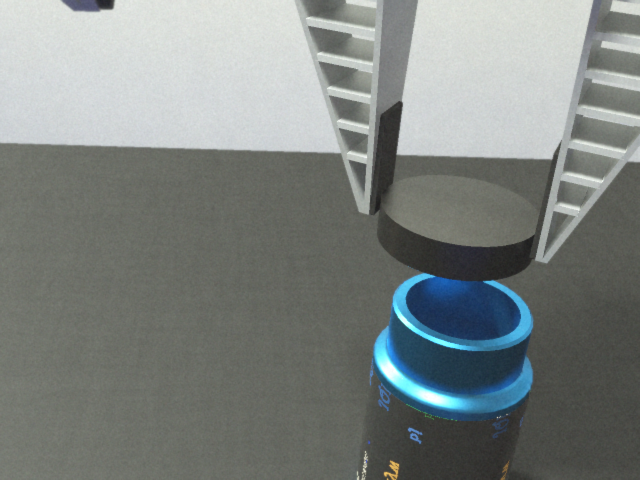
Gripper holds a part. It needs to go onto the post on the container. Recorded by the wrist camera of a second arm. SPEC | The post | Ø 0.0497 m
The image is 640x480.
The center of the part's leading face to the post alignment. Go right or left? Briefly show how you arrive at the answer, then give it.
Lower end at (454, 240), post at (462, 306)
Gap along the axis ≈ 23.8 mm
Pushed straight on, it lands at (443, 298)
Its miss has a component of 20.0 px left
Scale that way ≈ 2.85 px/mm
Offset = 20.0 / 2.85 = 7.0 mm
=> right
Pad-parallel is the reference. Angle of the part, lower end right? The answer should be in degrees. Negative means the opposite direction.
0
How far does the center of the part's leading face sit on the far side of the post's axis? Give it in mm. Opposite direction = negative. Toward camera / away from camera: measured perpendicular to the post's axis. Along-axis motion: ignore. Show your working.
Lower end at (454, 240), post at (462, 306)
Gap along the axis ≈ 23.8 mm
Pushed straight on, it lands at (443, 298)
Its miss has a component of 3.5 px farther from the camera
Scale that way ≈ 1.49 px/mm
Offset = 3.5 / 1.49 = 2.3 mm
=> 2.3
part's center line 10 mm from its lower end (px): (458, 214)
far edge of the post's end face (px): (468, 273)
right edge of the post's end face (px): (530, 319)
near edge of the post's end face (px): (456, 344)
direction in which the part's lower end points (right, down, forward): [-0.08, 0.88, 0.47]
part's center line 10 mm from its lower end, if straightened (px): (458, 214)
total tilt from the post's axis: 0°
